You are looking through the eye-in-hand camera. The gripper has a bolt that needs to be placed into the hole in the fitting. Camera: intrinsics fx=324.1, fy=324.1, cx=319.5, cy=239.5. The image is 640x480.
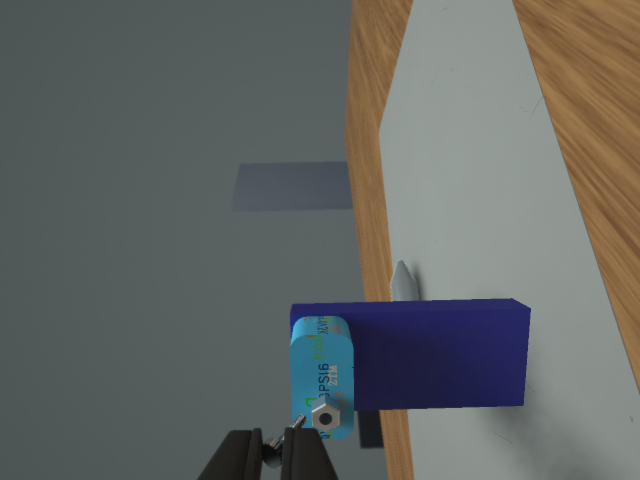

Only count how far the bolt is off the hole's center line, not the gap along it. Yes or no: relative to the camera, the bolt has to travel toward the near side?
No
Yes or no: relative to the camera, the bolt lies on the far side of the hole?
No
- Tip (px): x=303, y=418
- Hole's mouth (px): x=325, y=418
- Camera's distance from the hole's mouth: 11.9 cm
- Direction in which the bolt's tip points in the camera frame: [0.48, -0.13, 0.87]
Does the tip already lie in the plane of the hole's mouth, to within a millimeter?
Yes
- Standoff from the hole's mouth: 0.08 cm
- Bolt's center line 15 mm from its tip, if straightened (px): x=300, y=455
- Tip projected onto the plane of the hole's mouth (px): x=303, y=416
